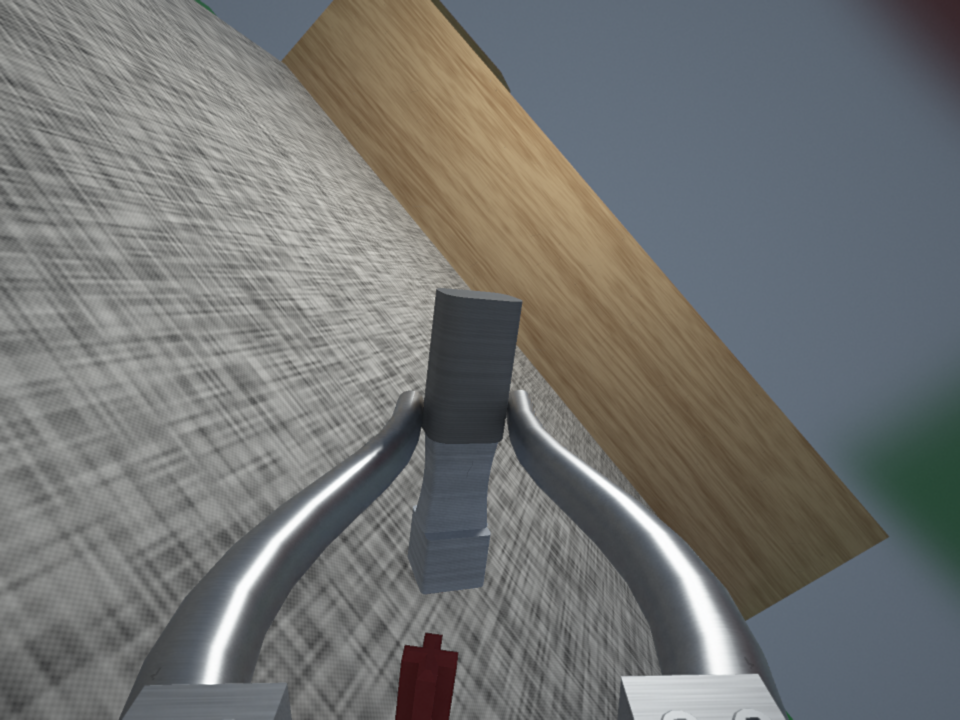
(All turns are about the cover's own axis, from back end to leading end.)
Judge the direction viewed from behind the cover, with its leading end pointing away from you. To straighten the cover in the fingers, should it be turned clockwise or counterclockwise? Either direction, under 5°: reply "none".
clockwise
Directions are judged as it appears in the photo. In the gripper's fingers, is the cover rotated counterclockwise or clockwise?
counterclockwise
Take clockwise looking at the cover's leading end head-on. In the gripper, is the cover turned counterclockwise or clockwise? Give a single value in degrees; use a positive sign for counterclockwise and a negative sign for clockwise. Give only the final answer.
-18.9
